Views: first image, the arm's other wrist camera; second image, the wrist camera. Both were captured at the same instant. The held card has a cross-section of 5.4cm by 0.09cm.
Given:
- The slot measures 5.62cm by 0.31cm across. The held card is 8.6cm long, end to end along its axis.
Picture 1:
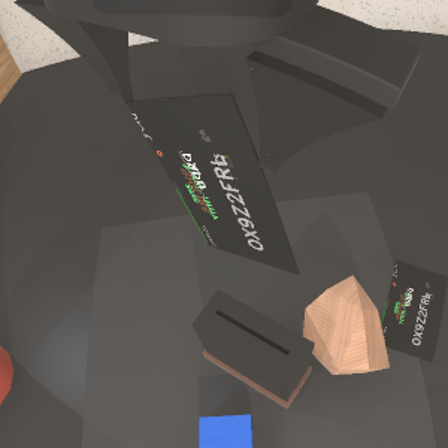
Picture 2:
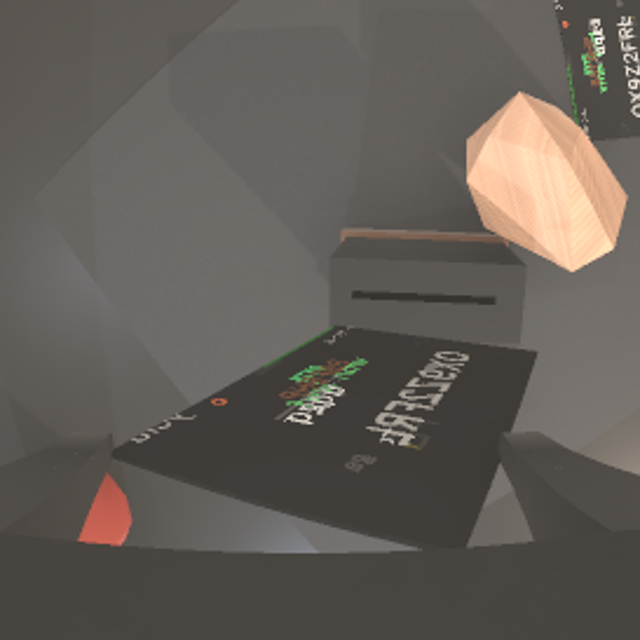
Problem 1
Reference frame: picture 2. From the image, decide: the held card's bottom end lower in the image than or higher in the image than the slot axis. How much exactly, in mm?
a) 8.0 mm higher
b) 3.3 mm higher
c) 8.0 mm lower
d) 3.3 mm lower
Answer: a
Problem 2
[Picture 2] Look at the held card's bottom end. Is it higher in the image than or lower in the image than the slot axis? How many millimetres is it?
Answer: 8.0 mm higher
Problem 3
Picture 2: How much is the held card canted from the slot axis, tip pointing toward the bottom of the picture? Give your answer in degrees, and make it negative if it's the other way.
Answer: 1
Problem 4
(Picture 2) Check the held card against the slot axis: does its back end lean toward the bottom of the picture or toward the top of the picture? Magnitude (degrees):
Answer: 1° up
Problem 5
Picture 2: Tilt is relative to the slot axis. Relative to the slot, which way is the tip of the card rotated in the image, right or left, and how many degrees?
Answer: Right, 17 degrees
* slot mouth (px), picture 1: (251, 331)
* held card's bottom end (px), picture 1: (250, 258)
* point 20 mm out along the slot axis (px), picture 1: (249, 319)
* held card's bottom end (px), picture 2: (432, 339)
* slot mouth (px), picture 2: (424, 297)
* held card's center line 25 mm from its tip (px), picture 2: (403, 368)
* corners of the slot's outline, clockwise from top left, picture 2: (351, 290), (496, 297), (495, 304), (351, 298)
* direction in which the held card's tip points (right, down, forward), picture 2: [0.45, -0.20, 0.87]
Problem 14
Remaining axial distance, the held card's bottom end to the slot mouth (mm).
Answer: Unclear at this size: probably 65 to 89 mm. A closer look would help.
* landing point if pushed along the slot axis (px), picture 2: (426, 277)
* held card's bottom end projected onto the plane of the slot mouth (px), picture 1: (258, 322)
